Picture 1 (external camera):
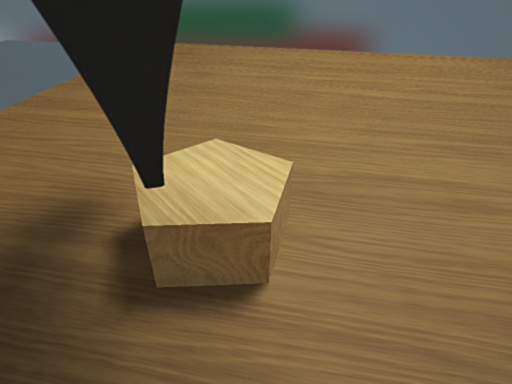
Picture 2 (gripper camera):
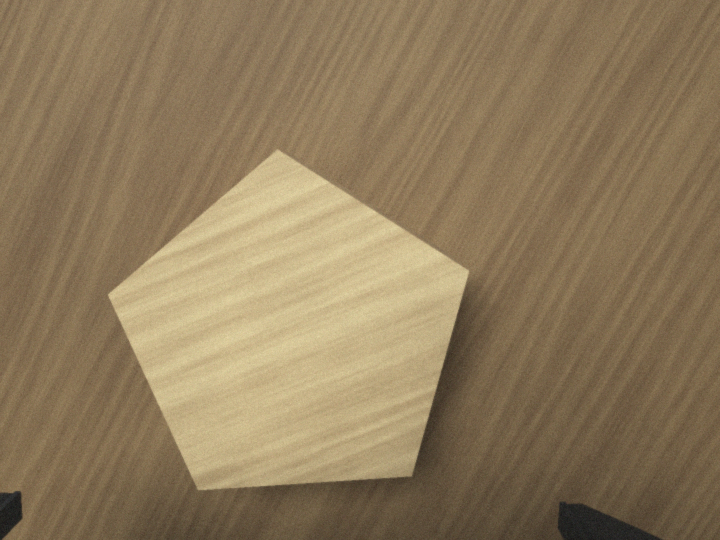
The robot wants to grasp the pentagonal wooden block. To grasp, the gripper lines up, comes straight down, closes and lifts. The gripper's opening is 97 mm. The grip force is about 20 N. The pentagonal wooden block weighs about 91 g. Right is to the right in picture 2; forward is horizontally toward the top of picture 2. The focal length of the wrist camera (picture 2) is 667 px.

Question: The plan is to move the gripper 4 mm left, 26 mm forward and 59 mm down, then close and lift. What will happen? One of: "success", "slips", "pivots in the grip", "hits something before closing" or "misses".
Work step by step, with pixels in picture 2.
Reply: Open fingertips: [111, 302] and [479, 310]
Their height above the table: 9 mm
Way in: clear.
The fingers overlap it by 26 mm from their tips.
Width at the pads: 75 mm
Once gripped, the pads press on it about 20° from head-on.
Weight: about 91 g
Center of mass: [299, 322], 4 mm horizontally from the middle of where it's gripped
The pads can hold that.
Answer: success

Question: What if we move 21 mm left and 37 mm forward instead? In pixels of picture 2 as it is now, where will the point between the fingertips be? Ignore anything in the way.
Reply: [166, 307]

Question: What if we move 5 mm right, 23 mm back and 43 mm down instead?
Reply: [329, 511]

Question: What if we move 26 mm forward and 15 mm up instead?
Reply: [279, 398]
